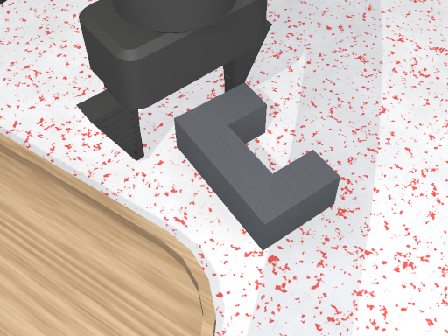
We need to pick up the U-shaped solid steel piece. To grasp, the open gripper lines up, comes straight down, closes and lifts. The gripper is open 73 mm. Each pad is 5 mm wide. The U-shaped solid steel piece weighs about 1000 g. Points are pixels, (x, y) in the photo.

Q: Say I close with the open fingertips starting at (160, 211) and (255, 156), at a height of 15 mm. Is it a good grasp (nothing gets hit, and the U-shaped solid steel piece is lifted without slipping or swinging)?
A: Yes
